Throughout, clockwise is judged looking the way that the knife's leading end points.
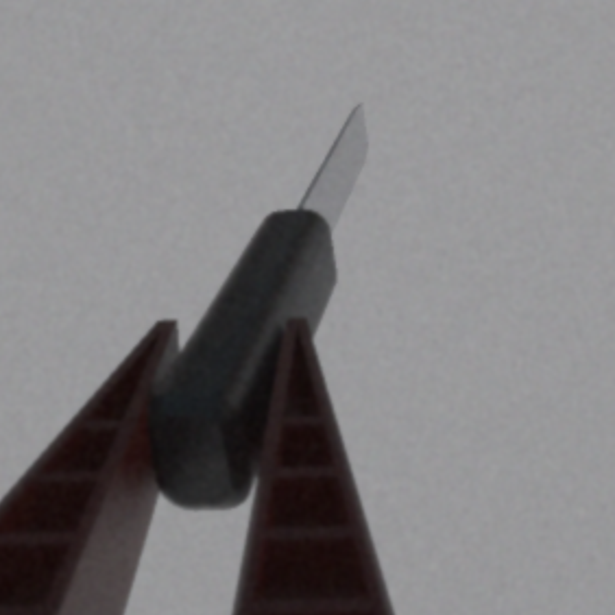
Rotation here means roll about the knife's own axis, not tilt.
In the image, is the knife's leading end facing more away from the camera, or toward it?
Away

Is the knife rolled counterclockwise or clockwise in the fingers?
Counterclockwise

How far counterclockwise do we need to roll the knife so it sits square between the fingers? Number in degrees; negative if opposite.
-6.7
